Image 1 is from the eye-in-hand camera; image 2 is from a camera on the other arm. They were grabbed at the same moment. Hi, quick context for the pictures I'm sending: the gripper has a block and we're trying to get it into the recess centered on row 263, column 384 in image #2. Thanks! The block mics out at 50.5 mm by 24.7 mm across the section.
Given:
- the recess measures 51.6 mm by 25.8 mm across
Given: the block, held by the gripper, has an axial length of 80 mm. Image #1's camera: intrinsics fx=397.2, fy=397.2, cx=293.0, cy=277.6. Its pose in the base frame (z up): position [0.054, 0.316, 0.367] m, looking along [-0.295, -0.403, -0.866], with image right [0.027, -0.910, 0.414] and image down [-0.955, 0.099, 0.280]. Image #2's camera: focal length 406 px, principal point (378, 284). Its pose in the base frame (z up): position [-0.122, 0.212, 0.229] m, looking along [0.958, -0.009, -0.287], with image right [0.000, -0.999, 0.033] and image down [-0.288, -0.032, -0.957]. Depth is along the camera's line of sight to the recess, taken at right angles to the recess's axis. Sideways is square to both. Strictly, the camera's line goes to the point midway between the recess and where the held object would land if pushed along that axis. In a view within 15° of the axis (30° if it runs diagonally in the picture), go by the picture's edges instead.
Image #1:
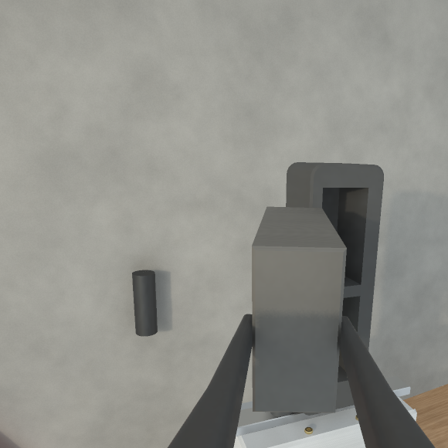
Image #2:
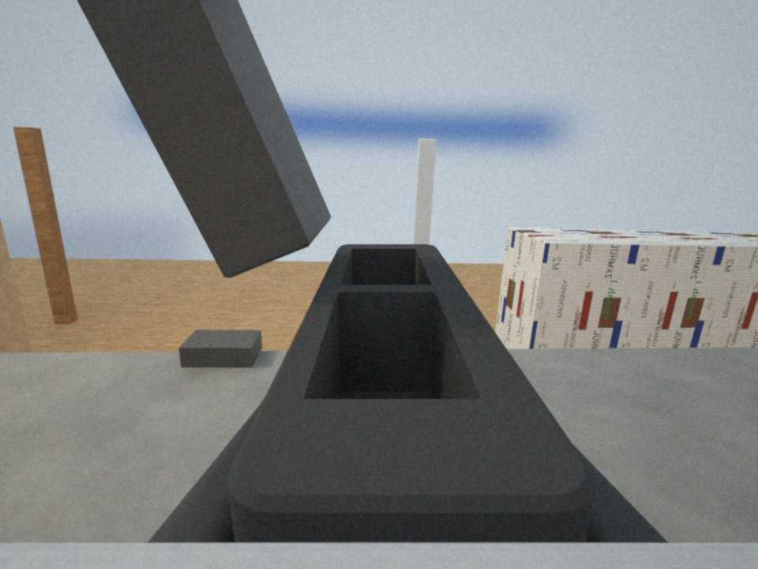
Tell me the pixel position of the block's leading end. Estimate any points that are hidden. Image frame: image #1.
(292, 261)
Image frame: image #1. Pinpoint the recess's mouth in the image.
(343, 239)
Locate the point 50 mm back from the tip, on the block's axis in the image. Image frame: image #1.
(294, 298)
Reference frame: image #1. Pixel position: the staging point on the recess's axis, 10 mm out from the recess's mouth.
(353, 243)
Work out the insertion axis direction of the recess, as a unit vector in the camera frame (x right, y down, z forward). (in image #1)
[-0.38, -0.28, 0.88]
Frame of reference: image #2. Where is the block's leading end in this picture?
(288, 244)
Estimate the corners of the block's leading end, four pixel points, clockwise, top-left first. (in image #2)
(230, 278), (274, 242), (329, 220), (308, 246)
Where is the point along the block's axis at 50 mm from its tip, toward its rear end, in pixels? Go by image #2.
(213, 84)
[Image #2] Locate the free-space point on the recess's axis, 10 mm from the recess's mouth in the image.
(384, 234)
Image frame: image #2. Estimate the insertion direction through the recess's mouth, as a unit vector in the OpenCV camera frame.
[0.00, 0.96, 0.28]
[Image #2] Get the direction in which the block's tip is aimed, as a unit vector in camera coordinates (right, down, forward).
[0.37, 0.89, 0.27]
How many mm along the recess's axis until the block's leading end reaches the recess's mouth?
8.1 mm
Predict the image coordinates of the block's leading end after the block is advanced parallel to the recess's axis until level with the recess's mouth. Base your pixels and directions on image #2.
(289, 268)
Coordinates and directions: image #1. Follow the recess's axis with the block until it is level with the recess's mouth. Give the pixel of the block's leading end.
(286, 257)
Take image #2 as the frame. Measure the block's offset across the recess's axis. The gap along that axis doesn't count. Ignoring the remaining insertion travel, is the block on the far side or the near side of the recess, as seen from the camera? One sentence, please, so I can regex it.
It is on the near side.
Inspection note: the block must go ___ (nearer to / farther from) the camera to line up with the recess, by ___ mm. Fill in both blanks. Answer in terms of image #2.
Farther from, 4.0 mm
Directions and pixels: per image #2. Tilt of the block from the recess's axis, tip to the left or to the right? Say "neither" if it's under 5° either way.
right
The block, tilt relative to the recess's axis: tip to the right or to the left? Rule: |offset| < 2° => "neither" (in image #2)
right
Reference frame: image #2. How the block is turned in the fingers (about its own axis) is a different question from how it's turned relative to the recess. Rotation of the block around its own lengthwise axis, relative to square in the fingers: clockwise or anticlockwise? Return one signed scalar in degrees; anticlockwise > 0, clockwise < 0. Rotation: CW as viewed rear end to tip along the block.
0
